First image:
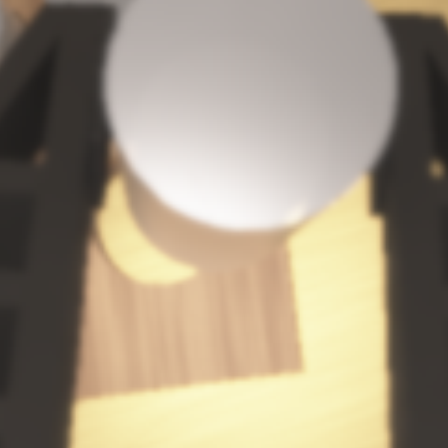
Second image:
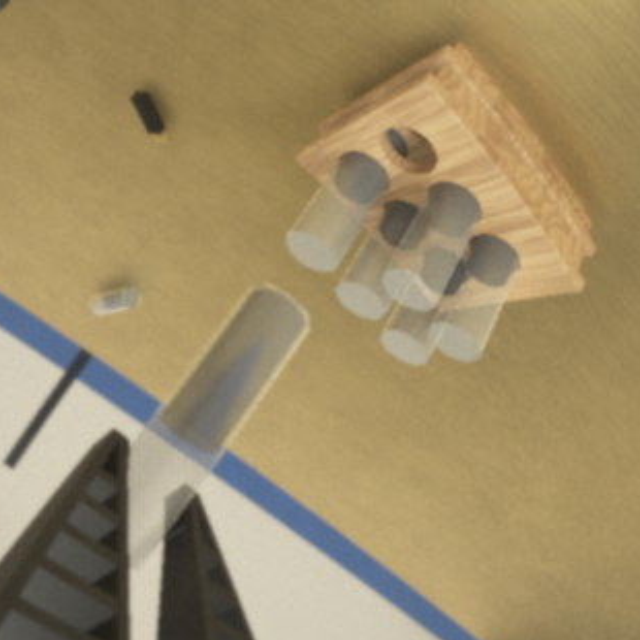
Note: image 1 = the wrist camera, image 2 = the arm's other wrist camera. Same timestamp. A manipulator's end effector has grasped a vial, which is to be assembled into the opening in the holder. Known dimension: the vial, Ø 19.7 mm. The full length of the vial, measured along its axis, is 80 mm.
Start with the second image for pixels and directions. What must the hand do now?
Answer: Tilt the vial's back end 2° to the right, pivoting on its tip. Shift the vial 0.0074 m to the right and 0.0055 m away from the viewer. Then push it straight in.
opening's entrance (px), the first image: (158, 211)
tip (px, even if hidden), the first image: (214, 180)
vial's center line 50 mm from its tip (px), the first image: (233, 130)
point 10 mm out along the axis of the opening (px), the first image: (156, 208)
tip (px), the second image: (280, 306)
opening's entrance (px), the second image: (408, 151)
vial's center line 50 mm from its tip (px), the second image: (175, 452)
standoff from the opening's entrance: 0.0828 m
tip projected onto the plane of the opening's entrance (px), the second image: (395, 129)
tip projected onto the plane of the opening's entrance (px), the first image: (220, 220)
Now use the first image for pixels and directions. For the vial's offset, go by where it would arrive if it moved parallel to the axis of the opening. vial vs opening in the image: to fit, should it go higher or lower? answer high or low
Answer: high
